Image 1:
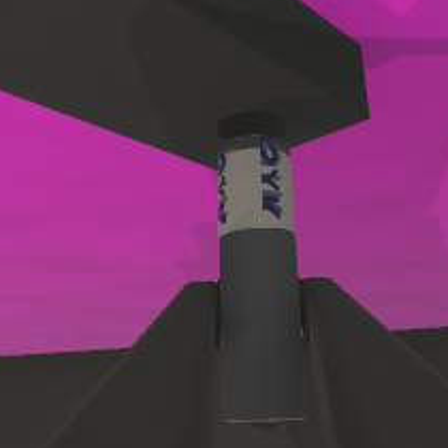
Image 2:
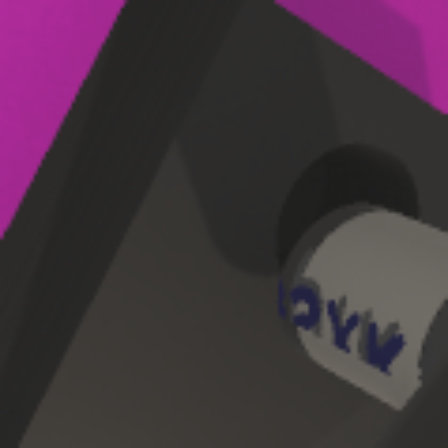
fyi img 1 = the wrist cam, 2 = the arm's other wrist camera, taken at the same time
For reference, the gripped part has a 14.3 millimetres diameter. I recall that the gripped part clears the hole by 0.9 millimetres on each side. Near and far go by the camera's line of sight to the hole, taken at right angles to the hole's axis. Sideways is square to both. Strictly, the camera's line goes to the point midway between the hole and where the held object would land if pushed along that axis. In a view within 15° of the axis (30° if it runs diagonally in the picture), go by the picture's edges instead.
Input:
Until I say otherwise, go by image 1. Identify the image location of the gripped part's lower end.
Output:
(253, 148)
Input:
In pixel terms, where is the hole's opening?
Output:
(252, 128)
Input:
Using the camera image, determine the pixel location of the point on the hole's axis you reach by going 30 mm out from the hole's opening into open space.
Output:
(258, 268)
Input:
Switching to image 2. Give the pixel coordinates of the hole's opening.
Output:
(351, 227)
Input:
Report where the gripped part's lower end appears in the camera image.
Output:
(347, 282)
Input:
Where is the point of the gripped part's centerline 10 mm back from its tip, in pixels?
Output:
(421, 317)
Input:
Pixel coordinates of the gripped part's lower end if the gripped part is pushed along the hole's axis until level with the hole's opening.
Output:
(299, 259)
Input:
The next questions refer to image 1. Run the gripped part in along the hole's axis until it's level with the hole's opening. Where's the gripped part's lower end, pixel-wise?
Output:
(251, 115)
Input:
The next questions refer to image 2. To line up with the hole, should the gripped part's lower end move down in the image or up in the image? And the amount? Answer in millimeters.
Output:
4.7 mm up
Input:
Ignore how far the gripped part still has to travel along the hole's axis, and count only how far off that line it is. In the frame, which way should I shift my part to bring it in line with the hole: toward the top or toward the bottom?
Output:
top
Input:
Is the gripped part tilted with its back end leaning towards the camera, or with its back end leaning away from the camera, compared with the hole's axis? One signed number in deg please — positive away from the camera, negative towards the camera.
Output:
0.0
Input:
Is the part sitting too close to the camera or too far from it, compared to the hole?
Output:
Too close
